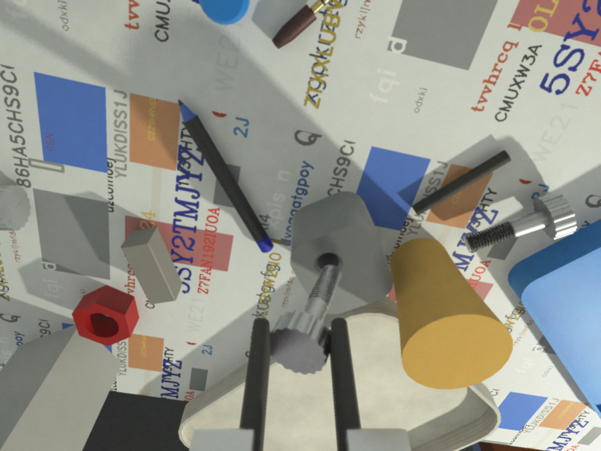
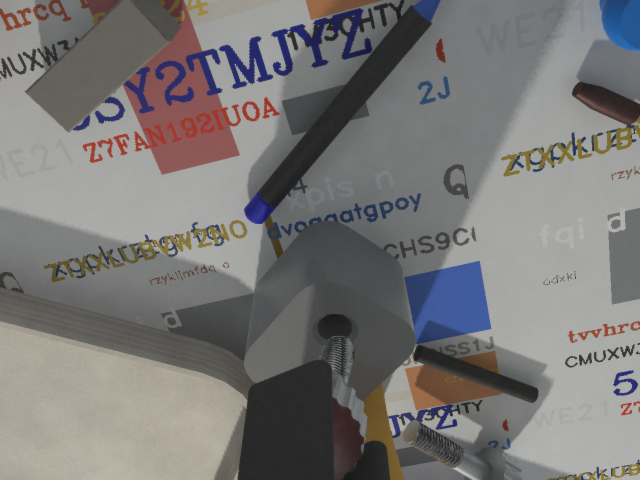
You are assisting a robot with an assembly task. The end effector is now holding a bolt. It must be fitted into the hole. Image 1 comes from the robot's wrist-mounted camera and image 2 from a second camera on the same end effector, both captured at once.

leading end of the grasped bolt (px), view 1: (332, 272)
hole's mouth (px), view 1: (328, 263)
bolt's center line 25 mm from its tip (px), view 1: (316, 306)
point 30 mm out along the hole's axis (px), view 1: (332, 305)
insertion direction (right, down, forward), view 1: [0.00, -0.52, 0.85]
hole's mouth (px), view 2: (335, 331)
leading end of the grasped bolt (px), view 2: (339, 349)
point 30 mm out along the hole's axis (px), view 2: (337, 401)
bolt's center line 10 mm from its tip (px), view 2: (335, 363)
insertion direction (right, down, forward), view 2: [0.00, -0.52, 0.85]
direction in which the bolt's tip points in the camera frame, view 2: [0.15, -0.24, 0.96]
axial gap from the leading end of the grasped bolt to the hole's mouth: 7.9 mm
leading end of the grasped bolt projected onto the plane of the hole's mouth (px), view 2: (338, 333)
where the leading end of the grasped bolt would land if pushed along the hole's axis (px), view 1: (331, 262)
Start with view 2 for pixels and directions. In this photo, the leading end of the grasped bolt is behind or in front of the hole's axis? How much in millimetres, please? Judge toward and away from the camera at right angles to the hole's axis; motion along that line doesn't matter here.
0.8 mm behind
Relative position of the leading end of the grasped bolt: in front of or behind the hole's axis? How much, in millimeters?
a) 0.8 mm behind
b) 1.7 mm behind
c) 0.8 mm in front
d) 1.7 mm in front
a
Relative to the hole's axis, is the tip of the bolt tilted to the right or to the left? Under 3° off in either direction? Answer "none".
right
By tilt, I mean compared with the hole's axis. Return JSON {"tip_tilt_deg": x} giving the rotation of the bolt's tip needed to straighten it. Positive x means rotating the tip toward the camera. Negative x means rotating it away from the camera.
{"tip_tilt_deg": 18}
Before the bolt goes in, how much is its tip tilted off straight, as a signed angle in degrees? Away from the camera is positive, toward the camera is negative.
+18°
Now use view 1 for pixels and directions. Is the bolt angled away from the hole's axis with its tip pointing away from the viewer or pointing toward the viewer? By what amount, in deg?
3° away
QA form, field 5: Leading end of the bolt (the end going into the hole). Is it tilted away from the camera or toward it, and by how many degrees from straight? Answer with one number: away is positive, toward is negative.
3°
